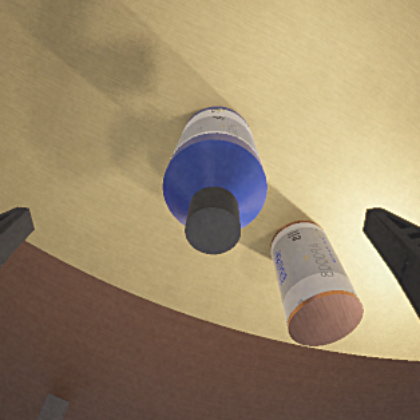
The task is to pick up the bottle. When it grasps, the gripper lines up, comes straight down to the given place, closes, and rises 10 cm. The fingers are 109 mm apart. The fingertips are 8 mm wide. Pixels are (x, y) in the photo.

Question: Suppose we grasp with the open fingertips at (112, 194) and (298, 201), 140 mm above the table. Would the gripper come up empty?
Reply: No
